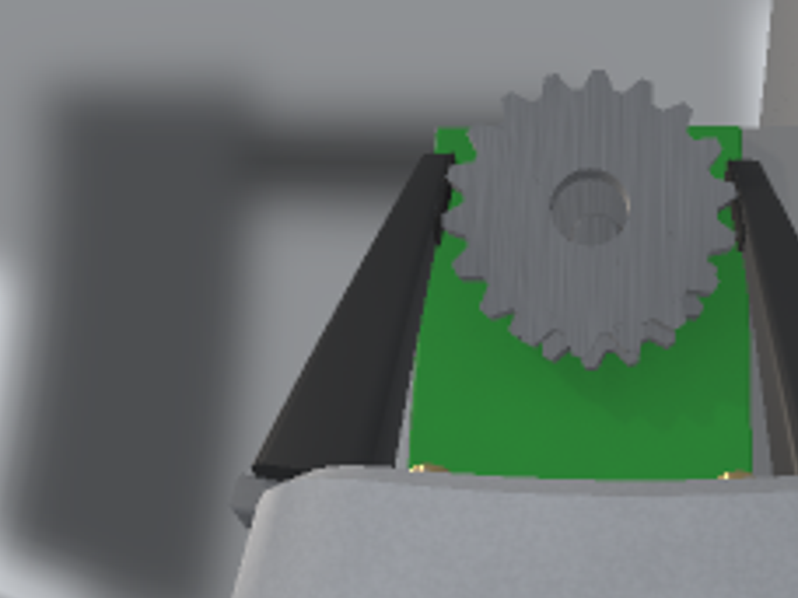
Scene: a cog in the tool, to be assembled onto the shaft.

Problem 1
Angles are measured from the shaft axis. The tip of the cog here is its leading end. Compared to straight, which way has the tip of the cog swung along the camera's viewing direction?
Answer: Away from the camera
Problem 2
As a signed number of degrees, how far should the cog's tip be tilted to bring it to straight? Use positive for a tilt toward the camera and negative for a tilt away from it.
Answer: +5.2°
